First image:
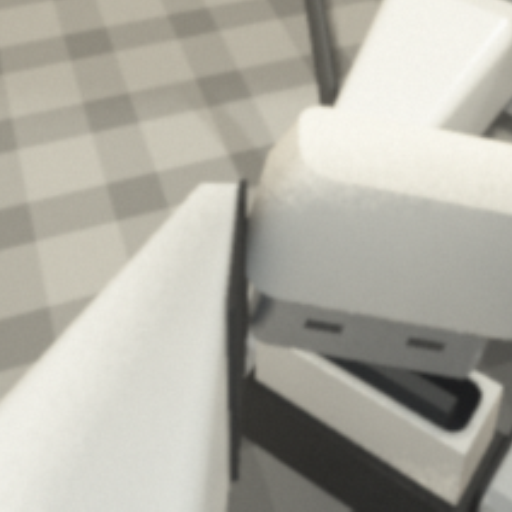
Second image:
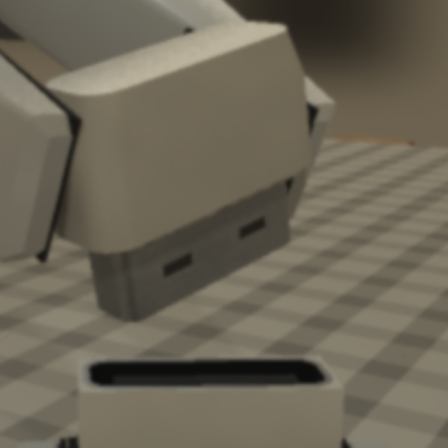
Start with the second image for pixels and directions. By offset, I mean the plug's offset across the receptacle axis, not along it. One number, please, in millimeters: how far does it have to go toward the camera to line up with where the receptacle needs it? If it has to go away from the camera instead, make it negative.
+5.3 mm
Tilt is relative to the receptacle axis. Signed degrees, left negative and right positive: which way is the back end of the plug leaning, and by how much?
-7°
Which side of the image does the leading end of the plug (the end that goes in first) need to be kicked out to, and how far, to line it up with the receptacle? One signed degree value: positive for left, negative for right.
7°
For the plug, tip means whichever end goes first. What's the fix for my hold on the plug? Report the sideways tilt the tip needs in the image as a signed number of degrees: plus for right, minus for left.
-7°
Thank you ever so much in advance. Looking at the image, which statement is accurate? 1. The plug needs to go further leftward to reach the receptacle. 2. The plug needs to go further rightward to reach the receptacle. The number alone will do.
2
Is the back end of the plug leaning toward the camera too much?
Yes
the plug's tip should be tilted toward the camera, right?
yes
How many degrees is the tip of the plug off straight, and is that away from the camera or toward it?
12°, away from the camera
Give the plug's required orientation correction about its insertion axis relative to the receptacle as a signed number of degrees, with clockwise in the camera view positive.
34°
